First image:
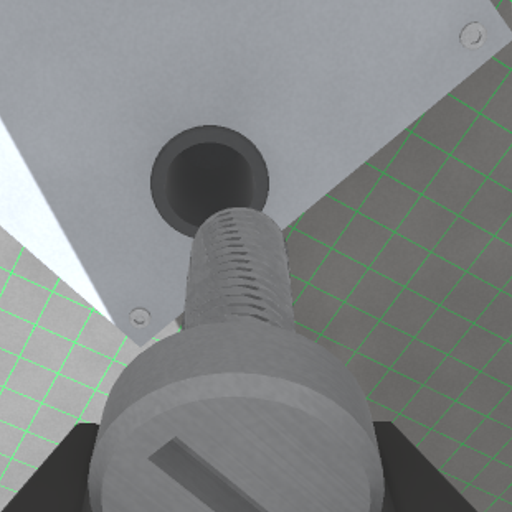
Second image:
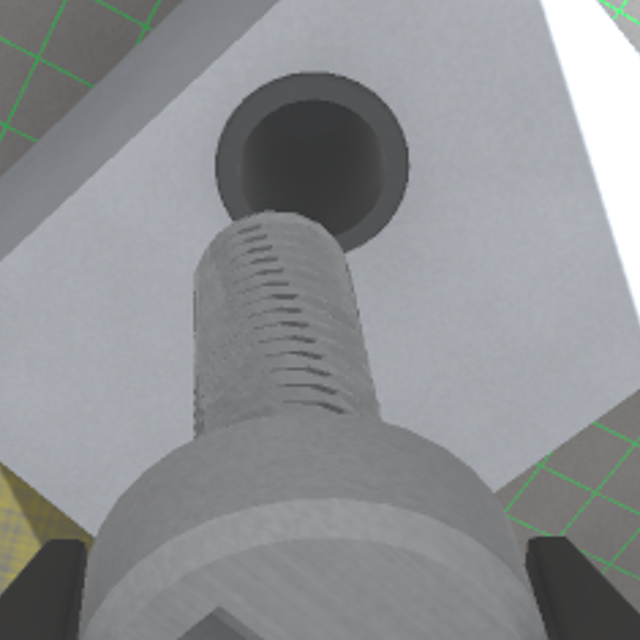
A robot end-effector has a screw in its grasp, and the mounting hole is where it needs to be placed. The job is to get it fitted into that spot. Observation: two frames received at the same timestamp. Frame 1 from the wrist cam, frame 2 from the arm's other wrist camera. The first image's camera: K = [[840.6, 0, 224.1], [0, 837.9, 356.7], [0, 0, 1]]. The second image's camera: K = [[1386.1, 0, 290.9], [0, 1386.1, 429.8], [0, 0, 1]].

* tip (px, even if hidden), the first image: (239, 250)
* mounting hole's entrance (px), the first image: (209, 186)
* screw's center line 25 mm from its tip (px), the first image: (238, 326)
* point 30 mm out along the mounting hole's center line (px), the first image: (210, 251)
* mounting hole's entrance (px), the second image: (312, 171)
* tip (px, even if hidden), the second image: (272, 281)
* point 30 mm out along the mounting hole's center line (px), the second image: (321, 282)
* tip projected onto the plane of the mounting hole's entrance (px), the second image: (271, 172)
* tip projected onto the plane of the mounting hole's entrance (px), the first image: (234, 186)

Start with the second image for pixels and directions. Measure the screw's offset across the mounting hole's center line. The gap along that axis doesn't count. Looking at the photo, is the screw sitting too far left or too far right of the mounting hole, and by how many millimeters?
Too far left, 5 mm

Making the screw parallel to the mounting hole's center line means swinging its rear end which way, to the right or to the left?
left

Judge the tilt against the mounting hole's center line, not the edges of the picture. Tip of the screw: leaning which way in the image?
Left
